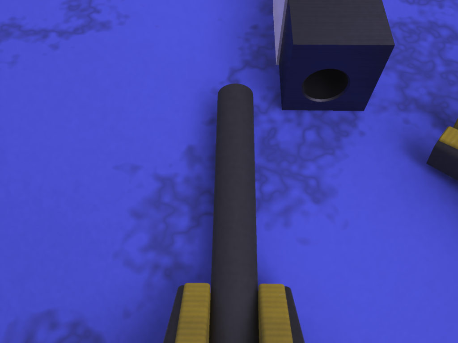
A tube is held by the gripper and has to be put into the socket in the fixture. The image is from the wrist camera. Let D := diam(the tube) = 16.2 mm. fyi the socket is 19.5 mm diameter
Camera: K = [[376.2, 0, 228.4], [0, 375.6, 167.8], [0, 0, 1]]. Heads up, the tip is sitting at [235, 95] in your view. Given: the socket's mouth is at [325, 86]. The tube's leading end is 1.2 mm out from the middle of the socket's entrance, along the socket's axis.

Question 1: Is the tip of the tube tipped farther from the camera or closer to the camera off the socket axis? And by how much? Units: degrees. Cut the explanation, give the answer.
1° closer

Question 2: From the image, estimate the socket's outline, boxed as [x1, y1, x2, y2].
[303, 70, 348, 100]

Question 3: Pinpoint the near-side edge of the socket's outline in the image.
[326, 70]

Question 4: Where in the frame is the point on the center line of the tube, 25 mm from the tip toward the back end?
[235, 141]

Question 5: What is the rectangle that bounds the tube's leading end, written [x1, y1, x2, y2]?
[217, 83, 253, 106]

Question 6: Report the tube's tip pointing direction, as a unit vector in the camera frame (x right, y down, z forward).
[0.01, -0.87, 0.49]

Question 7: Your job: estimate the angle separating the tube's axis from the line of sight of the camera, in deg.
49

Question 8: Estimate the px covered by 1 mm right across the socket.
2.3

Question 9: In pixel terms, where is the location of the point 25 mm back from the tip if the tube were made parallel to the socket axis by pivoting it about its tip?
[234, 141]

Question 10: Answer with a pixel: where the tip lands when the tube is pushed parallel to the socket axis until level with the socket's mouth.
[235, 93]
